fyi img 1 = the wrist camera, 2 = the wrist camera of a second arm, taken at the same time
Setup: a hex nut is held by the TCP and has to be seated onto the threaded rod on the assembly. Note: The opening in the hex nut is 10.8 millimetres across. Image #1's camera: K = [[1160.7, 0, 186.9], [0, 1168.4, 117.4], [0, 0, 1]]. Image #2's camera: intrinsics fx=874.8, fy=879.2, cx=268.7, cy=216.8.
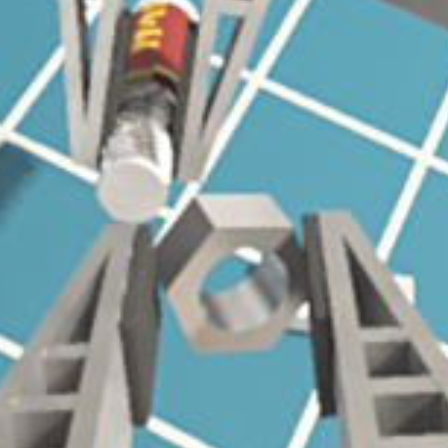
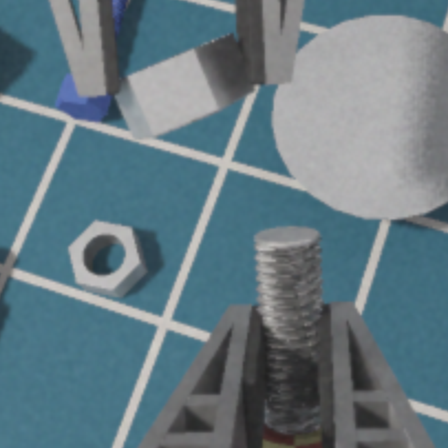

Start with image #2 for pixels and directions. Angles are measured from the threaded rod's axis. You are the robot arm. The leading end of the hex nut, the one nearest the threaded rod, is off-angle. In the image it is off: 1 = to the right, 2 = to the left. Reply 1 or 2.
1
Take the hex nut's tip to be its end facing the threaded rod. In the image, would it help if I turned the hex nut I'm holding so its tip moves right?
No
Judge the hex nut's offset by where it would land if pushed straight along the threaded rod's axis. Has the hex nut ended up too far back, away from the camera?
No
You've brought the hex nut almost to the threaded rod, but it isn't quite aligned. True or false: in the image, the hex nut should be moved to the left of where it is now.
False
